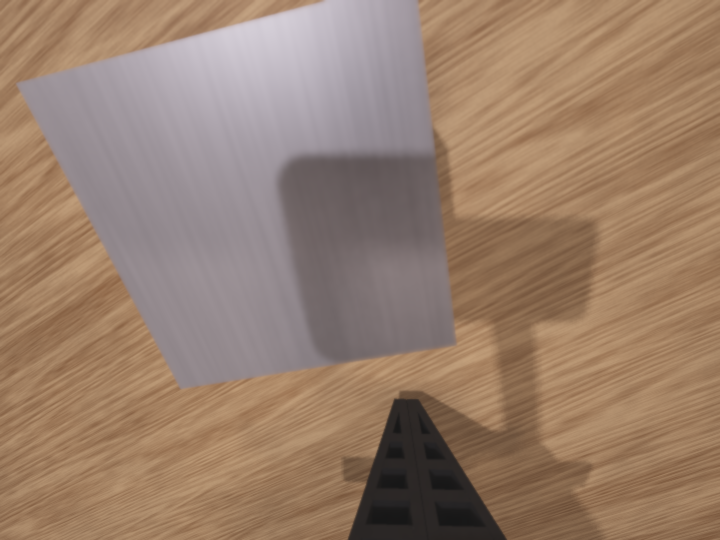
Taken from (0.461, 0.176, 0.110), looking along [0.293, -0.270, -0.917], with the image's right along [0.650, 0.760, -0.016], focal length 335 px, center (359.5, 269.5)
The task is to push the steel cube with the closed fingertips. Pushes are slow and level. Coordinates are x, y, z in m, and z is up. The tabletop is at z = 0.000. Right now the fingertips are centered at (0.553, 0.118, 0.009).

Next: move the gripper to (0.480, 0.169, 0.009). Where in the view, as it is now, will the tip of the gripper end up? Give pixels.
(391, 194)

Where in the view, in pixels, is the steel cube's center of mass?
(299, 198)

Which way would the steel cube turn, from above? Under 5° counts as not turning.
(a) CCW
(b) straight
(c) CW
a

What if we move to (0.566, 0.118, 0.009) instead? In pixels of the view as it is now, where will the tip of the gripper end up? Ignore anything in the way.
(424, 432)
